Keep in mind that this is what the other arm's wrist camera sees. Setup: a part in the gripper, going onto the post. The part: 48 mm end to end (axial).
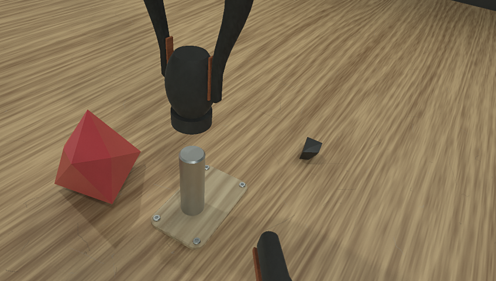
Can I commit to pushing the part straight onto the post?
Yes. It's lined up and straight, so guide it straight on.
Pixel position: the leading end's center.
(191, 122)
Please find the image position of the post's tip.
(192, 153)
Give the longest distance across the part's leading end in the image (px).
41 px
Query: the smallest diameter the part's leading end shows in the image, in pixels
24 px
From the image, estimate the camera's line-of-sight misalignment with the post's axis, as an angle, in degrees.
48°
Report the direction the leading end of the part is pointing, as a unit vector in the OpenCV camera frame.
[-0.10, 0.76, 0.64]
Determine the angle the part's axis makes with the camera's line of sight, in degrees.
53°
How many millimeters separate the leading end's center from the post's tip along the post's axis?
27.1 mm
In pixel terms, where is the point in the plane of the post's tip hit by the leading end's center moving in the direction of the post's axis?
(192, 153)
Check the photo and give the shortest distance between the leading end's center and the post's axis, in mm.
0.1 mm
